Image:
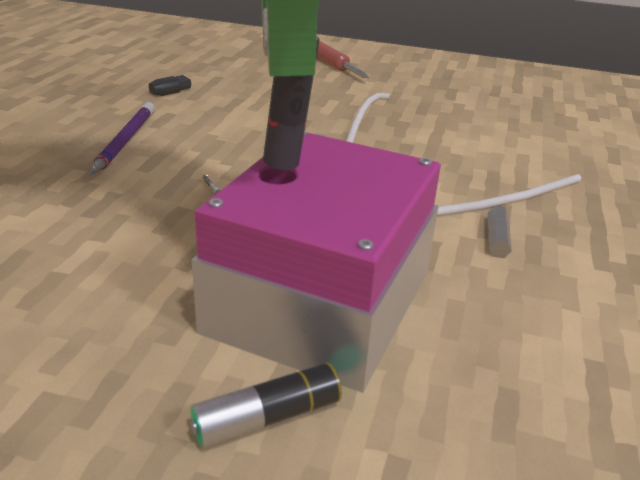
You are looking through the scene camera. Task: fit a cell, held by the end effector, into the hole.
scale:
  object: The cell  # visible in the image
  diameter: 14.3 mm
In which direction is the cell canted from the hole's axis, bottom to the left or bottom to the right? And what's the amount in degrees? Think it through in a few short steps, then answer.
Bottom at (280, 161)
30 mm back along its center line: (291, 89)
If it were straight, that would be at (282, 87)
The difference has a component of 9.4 px to the right
At about 2.75 px/mm, that's 9.4 / 2.75 = 3.4 mm
Its back end leans asin(3.4 / 30) = 7° that way, so its bottom points to the left
=> Left, 7°

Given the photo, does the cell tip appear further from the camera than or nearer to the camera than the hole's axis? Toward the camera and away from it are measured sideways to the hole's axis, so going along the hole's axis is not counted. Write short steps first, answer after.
Bottom at (280, 161), hole at (277, 174)
Gap along the axis ≈ 4.2 mm
Pushed straight in, it lands at (280, 171)
Its miss has a component of 3.4 px further from the camera
Scale that way ≈ 1.17 px/mm
Offset = 3.4 / 1.17 = 2.9 mm
=> Further

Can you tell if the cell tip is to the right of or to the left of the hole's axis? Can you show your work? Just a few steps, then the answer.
Bottom at (280, 161), hole at (277, 174)
Gap along the axis ≈ 4.2 mm
Pushed straight in, it lands at (280, 171)
Its miss has a component of 3.2 px to the right
Scale that way ≈ 2.56 px/mm
Offset = 3.2 / 2.56 = 1.2 mm
=> Right

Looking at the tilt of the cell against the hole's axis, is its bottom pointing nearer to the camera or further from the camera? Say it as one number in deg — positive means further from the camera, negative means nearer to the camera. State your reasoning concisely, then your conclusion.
If it were straight, the cell would be seen about 64° from end-on
It's seen about 61° from end-on
Its back end leans 64 - 61 = 3° nearer to the camera, so its bottom points further from the camera
=> 3

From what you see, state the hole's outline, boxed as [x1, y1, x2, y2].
[258, 166, 296, 183]

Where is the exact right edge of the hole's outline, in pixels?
(296, 174)

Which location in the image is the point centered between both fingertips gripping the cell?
(288, 61)

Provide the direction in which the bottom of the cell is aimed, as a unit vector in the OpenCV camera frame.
[-0.16, 0.80, 0.58]
